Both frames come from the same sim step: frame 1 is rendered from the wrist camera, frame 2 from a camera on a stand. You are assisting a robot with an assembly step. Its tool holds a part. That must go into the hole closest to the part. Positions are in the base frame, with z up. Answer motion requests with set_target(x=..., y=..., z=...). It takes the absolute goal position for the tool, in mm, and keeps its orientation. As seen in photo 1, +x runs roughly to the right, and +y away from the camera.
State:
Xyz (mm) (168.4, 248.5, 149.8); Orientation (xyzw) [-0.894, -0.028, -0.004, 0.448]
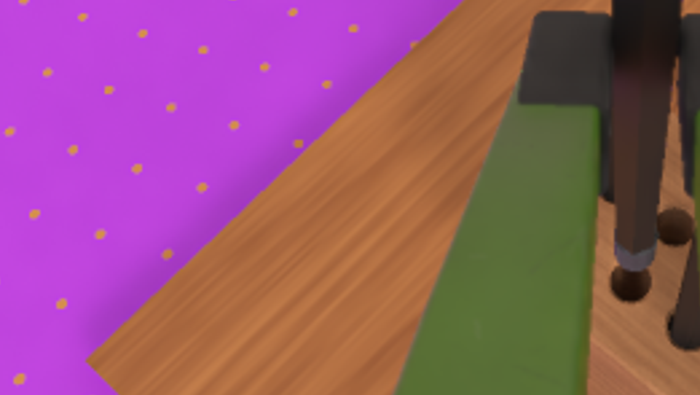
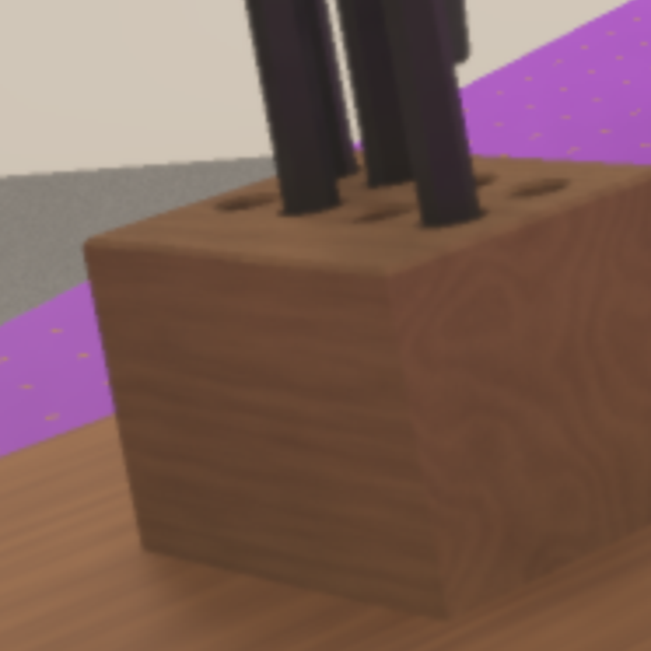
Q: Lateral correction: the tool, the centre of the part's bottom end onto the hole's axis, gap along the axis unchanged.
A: set_target(x=168.4, y=248.5, z=149.8)

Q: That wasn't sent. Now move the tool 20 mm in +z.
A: set_target(x=168.4, y=248.5, z=169.8)
